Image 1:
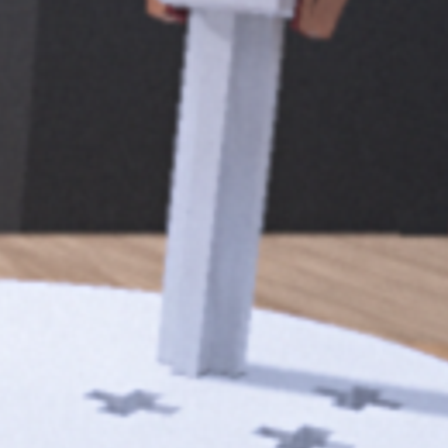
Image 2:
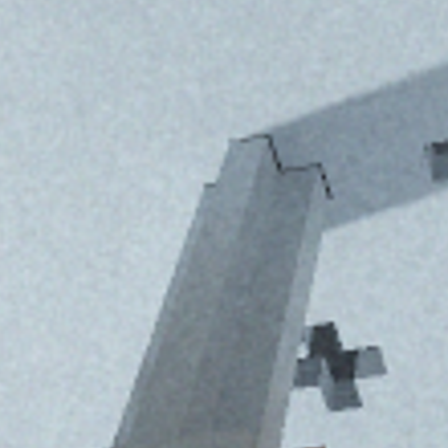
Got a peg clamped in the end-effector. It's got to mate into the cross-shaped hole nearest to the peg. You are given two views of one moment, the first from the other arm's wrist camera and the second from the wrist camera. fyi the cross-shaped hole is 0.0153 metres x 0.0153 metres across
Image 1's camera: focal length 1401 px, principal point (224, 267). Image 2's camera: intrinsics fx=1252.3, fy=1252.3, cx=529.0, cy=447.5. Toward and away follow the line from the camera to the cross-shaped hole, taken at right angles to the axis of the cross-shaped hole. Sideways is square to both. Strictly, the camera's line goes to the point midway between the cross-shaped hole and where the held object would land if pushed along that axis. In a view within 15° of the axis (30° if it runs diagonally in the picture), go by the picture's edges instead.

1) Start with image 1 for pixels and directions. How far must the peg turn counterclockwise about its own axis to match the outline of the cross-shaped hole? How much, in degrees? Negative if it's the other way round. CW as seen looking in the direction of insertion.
0.0
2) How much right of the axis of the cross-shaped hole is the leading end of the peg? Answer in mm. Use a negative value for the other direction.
-0.2
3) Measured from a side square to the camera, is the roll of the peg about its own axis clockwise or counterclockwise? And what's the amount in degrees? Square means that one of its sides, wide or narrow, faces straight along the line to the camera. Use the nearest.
clockwise, 21.0 degrees
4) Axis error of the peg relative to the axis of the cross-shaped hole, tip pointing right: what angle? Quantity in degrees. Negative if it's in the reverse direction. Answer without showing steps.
-0.1
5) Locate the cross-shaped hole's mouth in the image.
(201, 366)
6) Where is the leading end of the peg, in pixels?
(200, 365)
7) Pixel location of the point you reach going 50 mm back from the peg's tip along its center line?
(230, 78)
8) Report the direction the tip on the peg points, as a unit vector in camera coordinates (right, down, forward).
[-0.11, 0.98, 0.18]
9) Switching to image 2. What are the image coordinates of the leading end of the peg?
(266, 193)
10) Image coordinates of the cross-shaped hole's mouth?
(268, 192)
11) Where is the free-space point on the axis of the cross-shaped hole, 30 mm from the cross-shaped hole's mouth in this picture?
(231, 327)
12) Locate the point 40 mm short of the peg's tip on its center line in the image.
(214, 384)
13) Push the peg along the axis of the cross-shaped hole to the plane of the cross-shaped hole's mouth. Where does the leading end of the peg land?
(267, 192)
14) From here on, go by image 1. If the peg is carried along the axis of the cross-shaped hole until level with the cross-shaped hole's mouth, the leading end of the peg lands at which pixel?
(200, 366)
